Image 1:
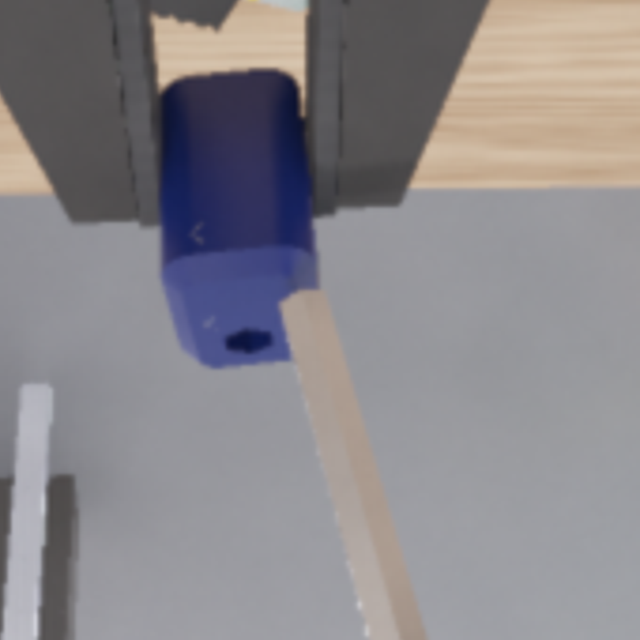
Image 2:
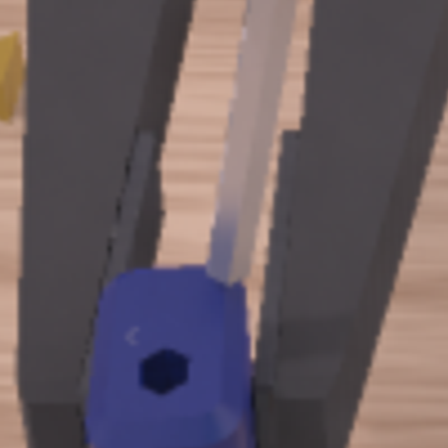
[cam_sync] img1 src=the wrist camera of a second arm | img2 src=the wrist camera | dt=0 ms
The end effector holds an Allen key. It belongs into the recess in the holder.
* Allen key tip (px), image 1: (302, 300)
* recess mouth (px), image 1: (248, 341)
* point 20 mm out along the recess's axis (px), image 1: (259, 554)
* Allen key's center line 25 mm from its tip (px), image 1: (380, 578)
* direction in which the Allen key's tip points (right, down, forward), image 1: [-0.27, -0.73, 0.63]
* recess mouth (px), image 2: (163, 371)
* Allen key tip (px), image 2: (228, 267)
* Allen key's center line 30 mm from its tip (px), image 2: (267, 30)
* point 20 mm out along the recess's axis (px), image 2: (144, 216)
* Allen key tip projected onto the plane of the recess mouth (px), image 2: (229, 279)
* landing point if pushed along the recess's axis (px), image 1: (301, 283)

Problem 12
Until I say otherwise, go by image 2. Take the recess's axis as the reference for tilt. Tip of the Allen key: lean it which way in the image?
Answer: Right

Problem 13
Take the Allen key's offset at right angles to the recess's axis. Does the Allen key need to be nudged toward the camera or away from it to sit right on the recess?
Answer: Toward it

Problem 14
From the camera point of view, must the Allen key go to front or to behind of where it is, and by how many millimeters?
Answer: To front, 8.9 mm

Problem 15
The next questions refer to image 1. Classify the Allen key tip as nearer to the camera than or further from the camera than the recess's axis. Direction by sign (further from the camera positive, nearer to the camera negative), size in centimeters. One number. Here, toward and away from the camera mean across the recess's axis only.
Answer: -1.00

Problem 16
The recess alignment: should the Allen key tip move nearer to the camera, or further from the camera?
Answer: further

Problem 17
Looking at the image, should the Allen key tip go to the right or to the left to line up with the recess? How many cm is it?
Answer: left, 0.51 cm
